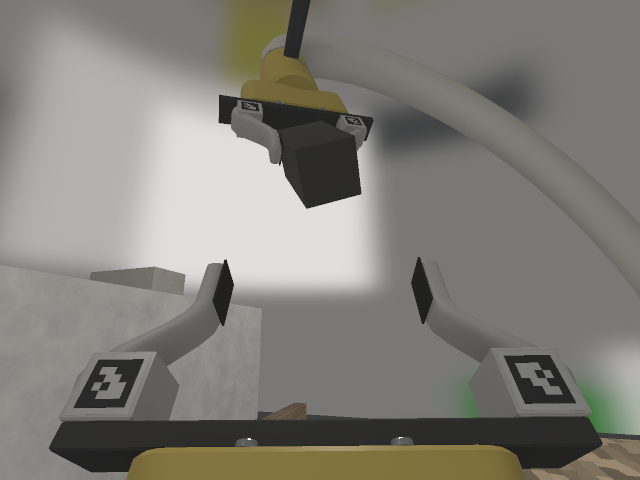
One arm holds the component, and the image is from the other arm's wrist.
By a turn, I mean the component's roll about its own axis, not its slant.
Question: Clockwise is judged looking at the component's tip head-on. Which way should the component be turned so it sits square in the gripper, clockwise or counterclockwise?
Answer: clockwise
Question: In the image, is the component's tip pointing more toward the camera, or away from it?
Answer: toward
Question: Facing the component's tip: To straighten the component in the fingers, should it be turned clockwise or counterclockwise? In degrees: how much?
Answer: 18.7 degrees clockwise
